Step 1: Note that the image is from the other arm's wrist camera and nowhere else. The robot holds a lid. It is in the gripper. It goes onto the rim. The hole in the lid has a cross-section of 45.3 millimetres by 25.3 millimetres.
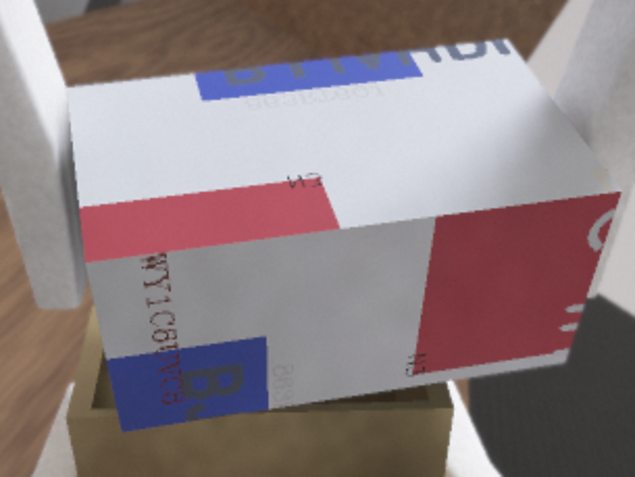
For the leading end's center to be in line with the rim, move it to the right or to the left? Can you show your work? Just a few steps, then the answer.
Leading end at [318, 308], rim at [259, 352]
Gap along the axis ≈ 5.9 mm
Pushed straight on, it lands at [317, 349]
Its miss has a component of 58.4 px to the right
Scale that way ≈ 8.08 px/mm
Offset = 58.4 / 8.08 = 7.2 mm
=> Left
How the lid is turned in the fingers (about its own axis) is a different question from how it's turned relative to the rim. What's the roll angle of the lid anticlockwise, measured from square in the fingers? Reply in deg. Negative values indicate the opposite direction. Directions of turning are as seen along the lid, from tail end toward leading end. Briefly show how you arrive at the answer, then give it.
Across its leading end, its midline runs from [110, 338] to [516, 279]
Square in the fingers, that would run from [110, 313] to [526, 302]
So it's rolled about 10° anticlockwise
=> 10
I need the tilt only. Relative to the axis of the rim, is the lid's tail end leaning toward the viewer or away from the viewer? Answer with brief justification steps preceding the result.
Leading end at [318, 308]
20 mm back along its center line: [324, 161]
If it were straight, that would be at [322, 145]
The difference has a component of 13.5 px toward the viewer
At about 3.84 px/mm, that's 13.5 / 3.84 = 3.5 mm
Its tail end leans asin(3.5 / 20) = 10° that way, so its leading end points away from the viewer
=> Toward
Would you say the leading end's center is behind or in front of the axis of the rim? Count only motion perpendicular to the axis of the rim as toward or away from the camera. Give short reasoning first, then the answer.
Leading end at [318, 308], rim at [259, 352]
Gap along the axis ≈ 5.9 mm
Pushed straight on, it lands at [317, 349]
Its miss has a component of 3.2 px away from the viewer
Scale that way ≈ 4.57 px/mm
Offset = 3.2 / 4.57 = 0.7 mm
=> Behind
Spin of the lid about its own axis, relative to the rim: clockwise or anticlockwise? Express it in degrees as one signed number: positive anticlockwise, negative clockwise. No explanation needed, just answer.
10
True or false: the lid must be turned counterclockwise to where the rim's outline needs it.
False
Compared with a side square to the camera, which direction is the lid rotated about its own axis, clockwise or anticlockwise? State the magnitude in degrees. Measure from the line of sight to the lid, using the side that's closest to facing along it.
Anticlockwise, 15°
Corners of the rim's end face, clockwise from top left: [92, 305], [422, 297], [454, 408], [65, 417]
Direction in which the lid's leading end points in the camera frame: [0.01, 0.64, 0.77]
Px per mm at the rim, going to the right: 8.1
